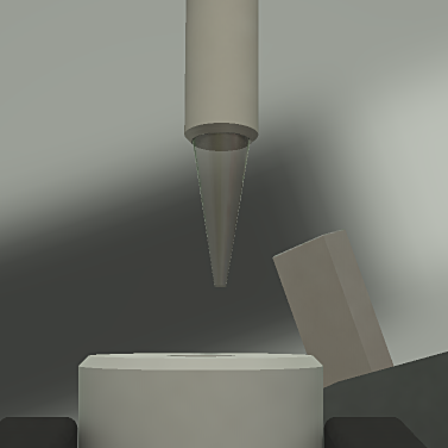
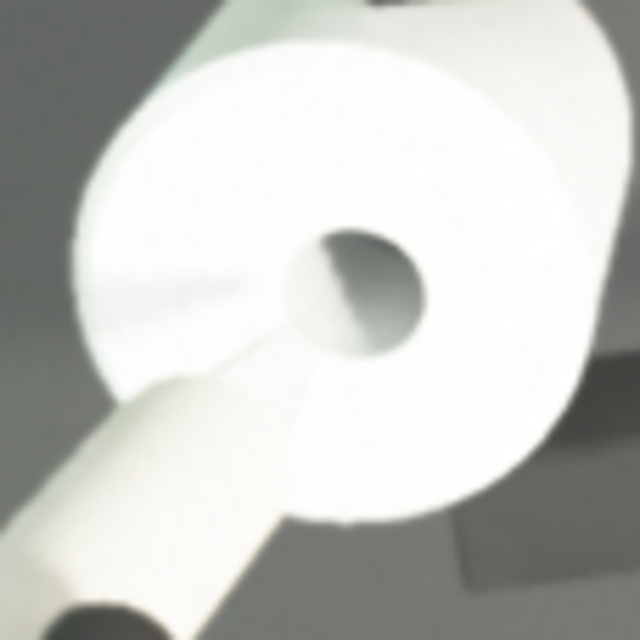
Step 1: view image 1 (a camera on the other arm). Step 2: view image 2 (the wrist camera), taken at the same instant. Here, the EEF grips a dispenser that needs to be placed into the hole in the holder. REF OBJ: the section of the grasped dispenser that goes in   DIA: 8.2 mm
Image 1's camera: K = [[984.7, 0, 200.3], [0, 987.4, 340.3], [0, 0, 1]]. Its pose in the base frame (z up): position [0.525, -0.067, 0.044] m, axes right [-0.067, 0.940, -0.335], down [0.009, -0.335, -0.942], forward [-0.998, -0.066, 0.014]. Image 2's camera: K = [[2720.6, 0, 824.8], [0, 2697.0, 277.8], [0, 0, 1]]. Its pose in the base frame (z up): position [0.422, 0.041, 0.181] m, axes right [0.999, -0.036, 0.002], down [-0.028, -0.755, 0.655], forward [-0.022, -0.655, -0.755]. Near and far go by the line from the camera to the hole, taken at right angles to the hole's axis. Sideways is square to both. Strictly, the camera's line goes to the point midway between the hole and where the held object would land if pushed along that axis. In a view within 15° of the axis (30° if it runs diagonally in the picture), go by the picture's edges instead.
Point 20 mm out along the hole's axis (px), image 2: (298, 417)
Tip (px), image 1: (220, 286)
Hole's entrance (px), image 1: (201, 355)
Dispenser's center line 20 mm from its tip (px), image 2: (214, 444)
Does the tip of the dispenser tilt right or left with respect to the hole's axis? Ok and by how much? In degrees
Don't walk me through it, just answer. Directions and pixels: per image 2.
6 degrees right
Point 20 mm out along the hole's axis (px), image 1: (201, 213)
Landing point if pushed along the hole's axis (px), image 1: (220, 355)
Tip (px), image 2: (323, 312)
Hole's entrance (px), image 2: (355, 294)
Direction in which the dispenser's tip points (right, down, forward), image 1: [-0.01, 0.99, -0.12]
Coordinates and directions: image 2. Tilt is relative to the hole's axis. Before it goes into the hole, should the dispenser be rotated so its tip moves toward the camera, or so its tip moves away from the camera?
It should be rotated so its tip moves away from the camera.
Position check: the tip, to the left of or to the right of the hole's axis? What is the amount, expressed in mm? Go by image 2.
1.4 mm left
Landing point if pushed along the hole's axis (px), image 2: (350, 257)
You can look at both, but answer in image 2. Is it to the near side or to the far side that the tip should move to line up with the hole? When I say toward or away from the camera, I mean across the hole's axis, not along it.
Far side
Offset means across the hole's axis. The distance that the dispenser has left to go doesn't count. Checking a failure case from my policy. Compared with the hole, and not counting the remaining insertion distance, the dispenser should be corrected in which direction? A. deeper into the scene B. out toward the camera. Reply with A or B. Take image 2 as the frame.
A
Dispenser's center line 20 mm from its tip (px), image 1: (221, 148)
